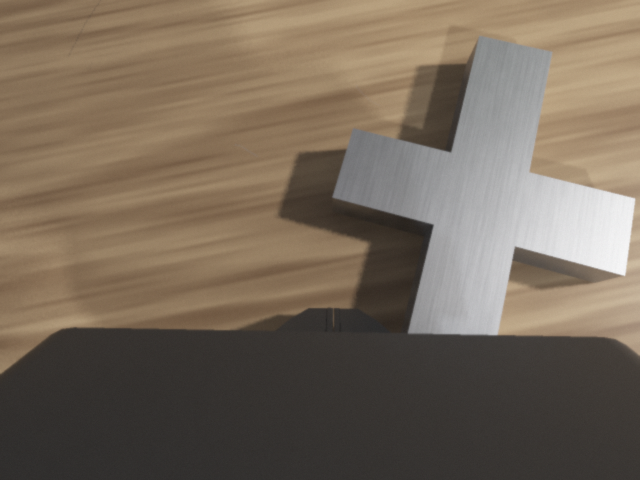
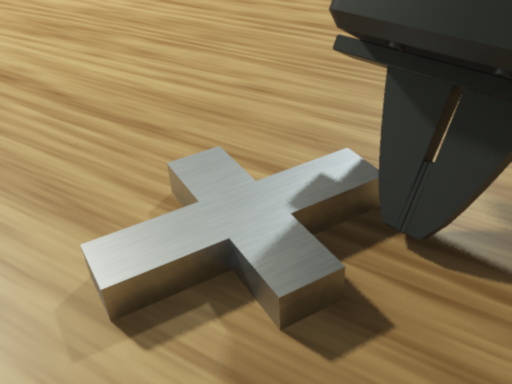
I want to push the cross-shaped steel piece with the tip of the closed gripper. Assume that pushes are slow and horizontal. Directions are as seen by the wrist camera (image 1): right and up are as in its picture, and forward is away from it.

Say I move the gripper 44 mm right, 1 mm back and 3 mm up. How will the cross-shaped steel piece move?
It slides, and turns counterclockwise by about 30° (seen from above).

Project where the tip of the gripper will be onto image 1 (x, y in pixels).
(480, 308)

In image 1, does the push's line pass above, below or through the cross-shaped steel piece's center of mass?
Below it
